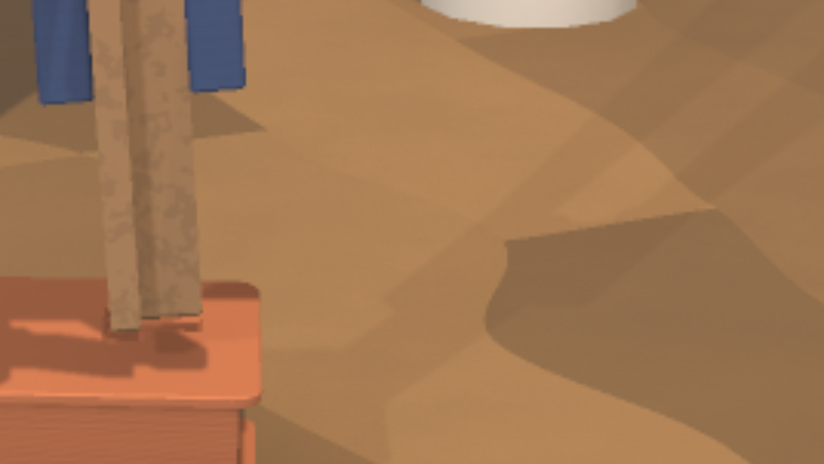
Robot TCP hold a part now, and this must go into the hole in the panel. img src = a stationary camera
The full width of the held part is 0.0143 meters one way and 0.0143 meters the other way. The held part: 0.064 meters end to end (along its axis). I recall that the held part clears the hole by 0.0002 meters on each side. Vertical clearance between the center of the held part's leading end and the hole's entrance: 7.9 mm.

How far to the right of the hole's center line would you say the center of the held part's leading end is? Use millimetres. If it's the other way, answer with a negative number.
0
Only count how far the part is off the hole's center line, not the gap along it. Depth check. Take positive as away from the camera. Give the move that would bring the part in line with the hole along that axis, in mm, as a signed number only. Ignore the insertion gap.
+17
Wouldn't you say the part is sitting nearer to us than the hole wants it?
Yes
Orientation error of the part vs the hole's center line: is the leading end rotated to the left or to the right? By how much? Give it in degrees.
Right, 5°
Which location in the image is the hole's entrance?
x=153, y=322
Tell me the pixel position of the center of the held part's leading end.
x=156, y=315
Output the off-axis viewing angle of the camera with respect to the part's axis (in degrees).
69°
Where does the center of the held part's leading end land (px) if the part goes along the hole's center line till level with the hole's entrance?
x=155, y=361
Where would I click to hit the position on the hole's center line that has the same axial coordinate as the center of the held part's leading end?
x=154, y=277
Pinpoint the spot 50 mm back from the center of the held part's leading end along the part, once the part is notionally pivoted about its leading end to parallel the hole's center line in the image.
x=163, y=6
